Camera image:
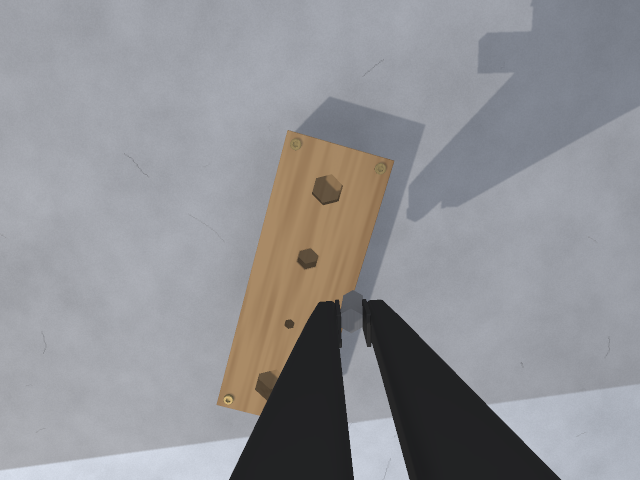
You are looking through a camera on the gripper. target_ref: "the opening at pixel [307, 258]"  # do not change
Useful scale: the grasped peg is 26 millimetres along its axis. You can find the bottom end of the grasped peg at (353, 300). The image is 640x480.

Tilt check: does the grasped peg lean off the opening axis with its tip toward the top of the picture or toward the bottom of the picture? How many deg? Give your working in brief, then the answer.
Tip at (353, 300)
20 mm back along its center line: (351, 315)
If it were straight, that would be at (357, 317)
The difference has a component of 1.4 px toward the top of the picture
At about 2.42 px/mm, that's 1.4 / 2.42 = 0.6 mm
Its back end leans asin(0.6 / 20) = 2° that way, so its tip points toward the bottom of the picture
Answer: down, 2°
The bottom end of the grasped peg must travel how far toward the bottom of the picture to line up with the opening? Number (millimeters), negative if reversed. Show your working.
Tip at (353, 300), opening at (307, 258)
Gap along the axis ≈ 27.8 mm
Pushed straight in, it lands at (348, 282)
Its miss has a component of 24.0 px toward the bottom of the picture
Scale that way ≈ 1.95 px/mm
Offset = 24.0 / 1.95 = 12.3 mm
Answer: -12.3
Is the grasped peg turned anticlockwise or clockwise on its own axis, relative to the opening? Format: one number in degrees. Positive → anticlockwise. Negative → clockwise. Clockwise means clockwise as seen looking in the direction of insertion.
17
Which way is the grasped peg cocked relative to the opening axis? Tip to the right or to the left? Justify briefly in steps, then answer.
Tip at (353, 300)
20 mm back along its center line: (351, 315)
If it were straight, that would be at (357, 317)
The difference has a component of 5.5 px to the left
At about 2.54 px/mm, that's 5.5 / 2.54 = 2.2 mm
Its back end leans asin(2.2 / 20) = 6° that way, so its tip points to the right
Answer: right
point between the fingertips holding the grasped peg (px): (350, 314)
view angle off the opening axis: 13°
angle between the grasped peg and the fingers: 6°
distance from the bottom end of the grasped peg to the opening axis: 23.9 mm
